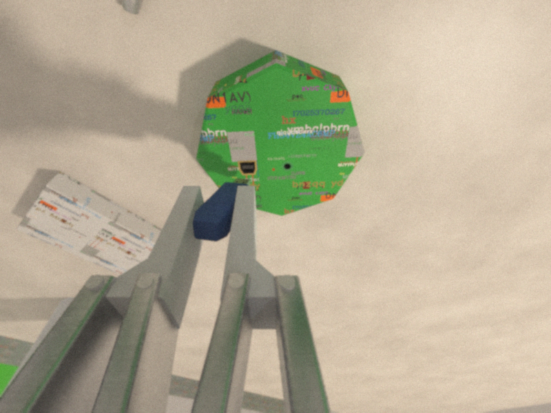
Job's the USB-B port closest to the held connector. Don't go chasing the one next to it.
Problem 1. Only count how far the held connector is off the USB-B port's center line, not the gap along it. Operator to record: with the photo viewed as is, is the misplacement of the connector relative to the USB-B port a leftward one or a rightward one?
Leftward
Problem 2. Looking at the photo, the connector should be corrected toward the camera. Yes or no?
Yes
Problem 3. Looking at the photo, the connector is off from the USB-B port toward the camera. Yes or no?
No
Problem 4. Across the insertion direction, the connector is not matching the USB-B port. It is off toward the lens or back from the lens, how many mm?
Back from the lens, 5 mm.
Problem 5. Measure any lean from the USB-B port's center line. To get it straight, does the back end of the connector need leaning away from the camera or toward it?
Away from the camera
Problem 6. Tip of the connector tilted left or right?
Right
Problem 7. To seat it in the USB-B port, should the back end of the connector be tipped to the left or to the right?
right
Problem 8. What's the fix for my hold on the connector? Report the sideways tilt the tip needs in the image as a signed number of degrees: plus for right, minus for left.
-13°
